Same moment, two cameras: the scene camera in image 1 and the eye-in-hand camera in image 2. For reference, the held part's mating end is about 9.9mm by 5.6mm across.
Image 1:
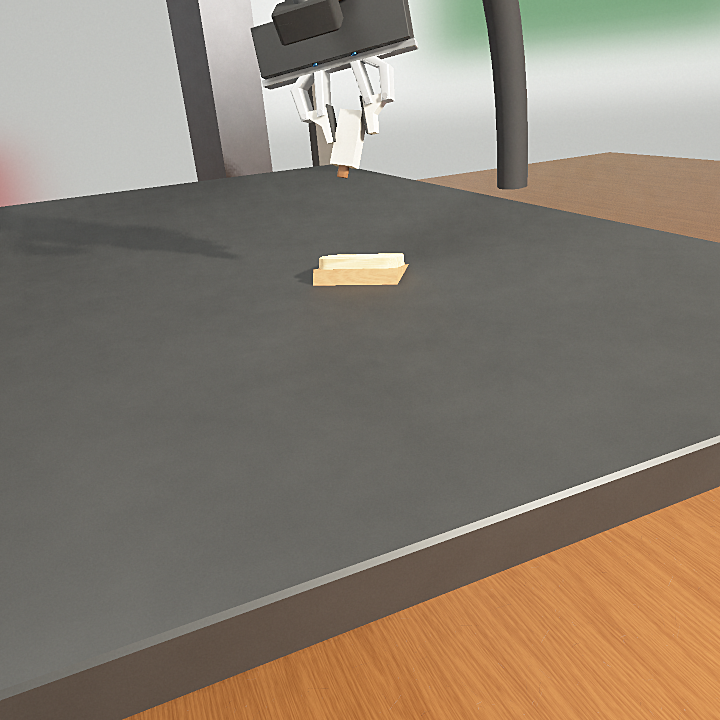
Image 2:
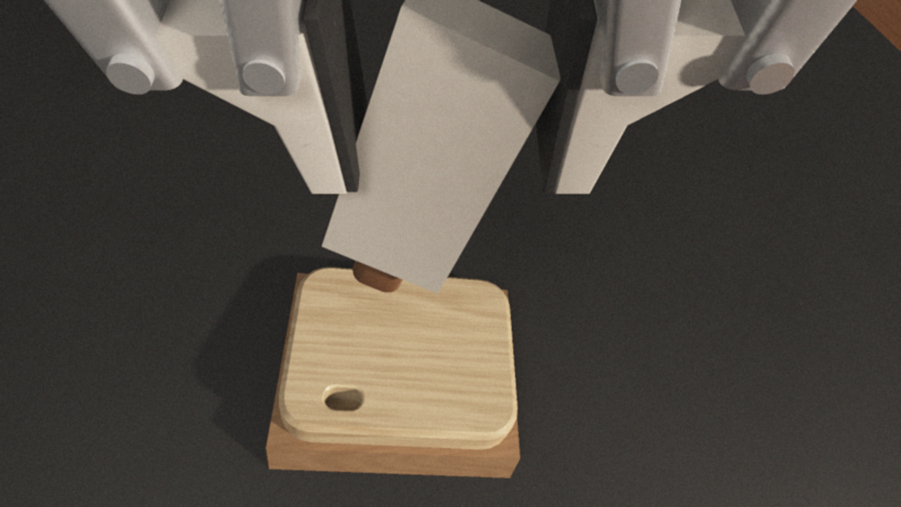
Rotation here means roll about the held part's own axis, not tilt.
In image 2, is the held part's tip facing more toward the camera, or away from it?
Away
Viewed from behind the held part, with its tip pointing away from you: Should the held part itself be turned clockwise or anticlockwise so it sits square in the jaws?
Anticlockwise
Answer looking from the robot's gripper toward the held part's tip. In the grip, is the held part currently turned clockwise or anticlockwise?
Clockwise
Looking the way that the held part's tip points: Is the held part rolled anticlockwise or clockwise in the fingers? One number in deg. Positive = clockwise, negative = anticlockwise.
12
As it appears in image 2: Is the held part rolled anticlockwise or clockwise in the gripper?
Clockwise
